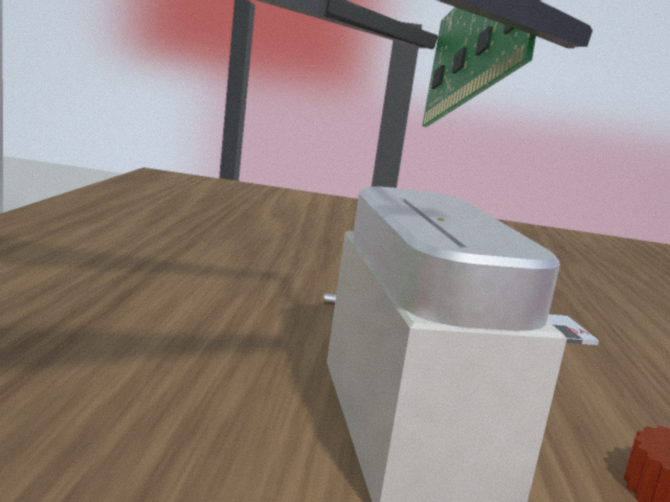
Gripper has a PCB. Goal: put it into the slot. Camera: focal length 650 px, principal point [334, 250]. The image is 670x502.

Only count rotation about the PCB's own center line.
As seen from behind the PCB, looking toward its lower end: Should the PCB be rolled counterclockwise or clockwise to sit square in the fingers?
counterclockwise
